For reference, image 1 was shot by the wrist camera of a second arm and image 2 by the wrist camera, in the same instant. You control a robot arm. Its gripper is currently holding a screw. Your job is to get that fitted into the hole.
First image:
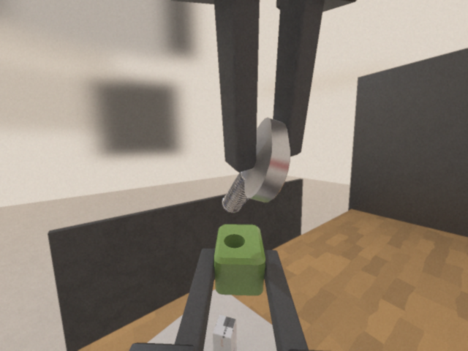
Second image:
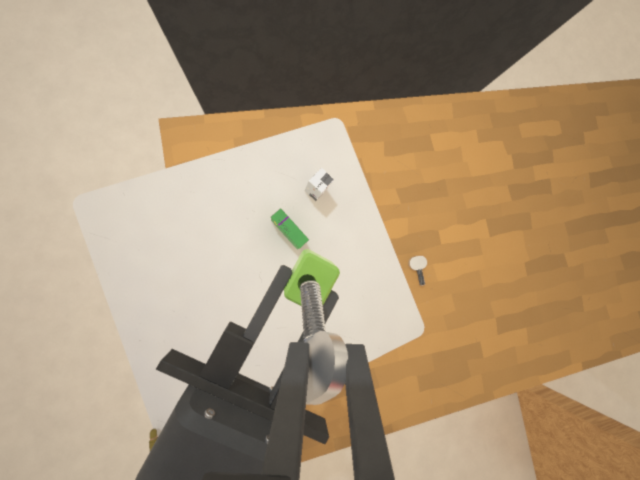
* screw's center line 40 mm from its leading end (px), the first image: [268, 152]
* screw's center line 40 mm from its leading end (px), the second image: [319, 375]
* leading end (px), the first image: [231, 204]
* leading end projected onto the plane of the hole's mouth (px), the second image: [307, 277]
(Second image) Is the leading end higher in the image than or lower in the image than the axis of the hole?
higher
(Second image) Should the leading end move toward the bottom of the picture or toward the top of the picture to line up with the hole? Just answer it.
down
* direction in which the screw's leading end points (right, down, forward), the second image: [-0.10, -0.68, 0.72]
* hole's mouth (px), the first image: [234, 240]
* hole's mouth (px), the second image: [307, 283]
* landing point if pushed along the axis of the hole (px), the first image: [231, 236]
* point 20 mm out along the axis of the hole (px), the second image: [309, 294]
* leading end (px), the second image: [309, 286]
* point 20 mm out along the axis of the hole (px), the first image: [234, 205]
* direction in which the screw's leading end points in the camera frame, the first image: [-0.31, 0.57, 0.76]
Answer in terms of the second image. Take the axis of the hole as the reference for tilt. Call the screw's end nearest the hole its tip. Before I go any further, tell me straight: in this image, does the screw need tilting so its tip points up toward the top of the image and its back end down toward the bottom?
No
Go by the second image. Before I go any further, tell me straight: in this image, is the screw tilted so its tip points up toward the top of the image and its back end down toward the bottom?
Yes
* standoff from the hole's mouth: 19.3 mm
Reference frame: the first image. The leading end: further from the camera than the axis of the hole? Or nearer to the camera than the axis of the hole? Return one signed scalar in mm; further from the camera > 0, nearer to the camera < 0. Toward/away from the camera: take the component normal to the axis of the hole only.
3.3
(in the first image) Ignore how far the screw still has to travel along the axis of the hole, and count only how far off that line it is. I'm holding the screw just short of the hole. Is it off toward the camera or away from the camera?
It's off away from the camera.
